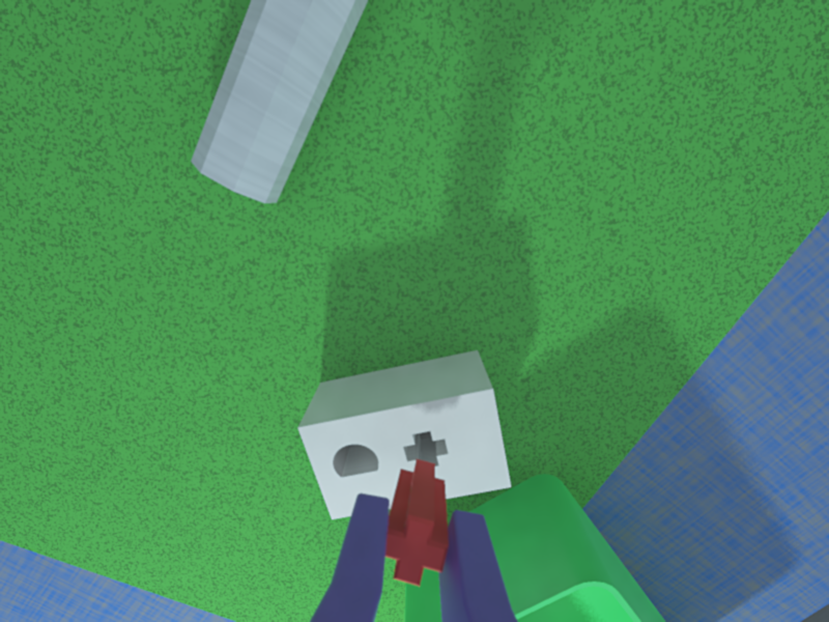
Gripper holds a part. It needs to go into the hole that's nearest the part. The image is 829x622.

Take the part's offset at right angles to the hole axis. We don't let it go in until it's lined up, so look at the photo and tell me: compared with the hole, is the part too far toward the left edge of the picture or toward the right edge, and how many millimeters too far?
Toward the left edge, 2.4 mm
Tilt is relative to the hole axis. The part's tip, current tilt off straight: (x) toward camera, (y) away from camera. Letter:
y
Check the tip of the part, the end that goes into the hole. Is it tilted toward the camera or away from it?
Away from it
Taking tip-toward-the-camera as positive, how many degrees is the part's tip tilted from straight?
-20 degrees
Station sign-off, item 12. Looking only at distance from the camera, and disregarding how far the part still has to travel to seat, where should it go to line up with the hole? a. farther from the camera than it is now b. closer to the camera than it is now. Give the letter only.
b
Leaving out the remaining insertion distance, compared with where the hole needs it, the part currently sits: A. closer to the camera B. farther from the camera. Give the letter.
B
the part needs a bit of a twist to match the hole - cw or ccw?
ccw
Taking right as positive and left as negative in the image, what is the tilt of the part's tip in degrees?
3°
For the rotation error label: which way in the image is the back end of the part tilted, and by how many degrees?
Left, 3°
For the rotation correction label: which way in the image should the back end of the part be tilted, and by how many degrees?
Right, 3°
